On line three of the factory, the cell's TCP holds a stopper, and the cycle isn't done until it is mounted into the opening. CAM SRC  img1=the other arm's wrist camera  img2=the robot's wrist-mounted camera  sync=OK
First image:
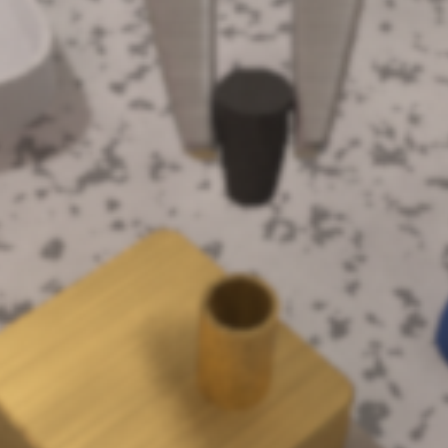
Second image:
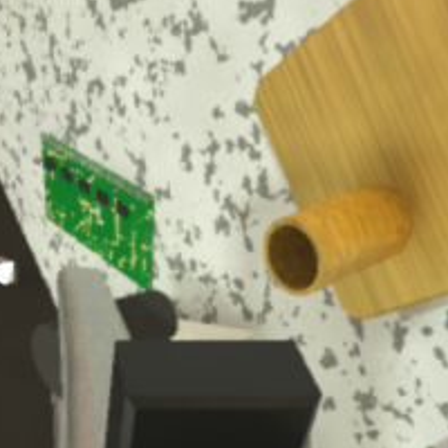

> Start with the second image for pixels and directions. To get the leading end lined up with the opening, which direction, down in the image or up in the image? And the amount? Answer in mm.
Up, 0.2 mm
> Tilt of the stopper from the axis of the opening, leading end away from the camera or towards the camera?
Away
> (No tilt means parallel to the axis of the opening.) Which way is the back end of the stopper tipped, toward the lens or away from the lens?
Toward the lens
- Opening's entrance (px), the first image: (240, 303)
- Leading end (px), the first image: (250, 190)
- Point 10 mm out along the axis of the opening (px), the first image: (243, 273)
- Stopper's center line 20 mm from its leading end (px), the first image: (254, 107)
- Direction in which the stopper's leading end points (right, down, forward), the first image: [-0.02, 0.76, 0.65]
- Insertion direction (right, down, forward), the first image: [-0.04, 0.70, 0.72]
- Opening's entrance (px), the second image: (292, 257)
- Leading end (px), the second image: (159, 314)
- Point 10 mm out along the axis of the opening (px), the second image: (255, 273)
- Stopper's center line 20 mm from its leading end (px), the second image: (73, 355)
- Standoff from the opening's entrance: 34.0 mm
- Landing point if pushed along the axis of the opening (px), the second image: (292, 258)
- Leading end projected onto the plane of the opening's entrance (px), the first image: (240, 303)
